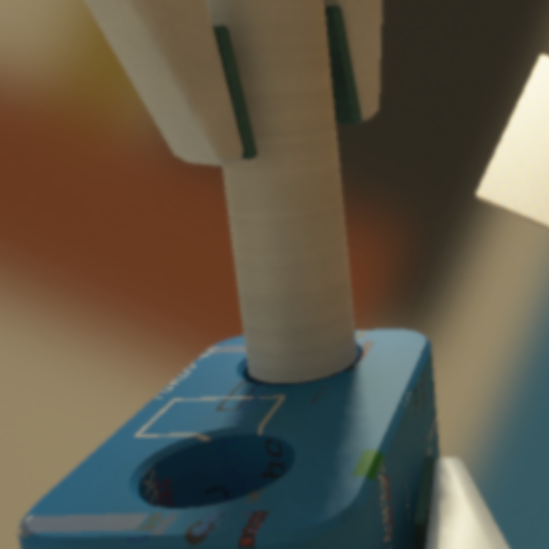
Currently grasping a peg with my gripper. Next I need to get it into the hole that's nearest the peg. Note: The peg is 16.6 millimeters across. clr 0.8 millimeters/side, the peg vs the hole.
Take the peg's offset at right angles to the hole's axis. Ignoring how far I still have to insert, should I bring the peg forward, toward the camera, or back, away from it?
I should bring it back.
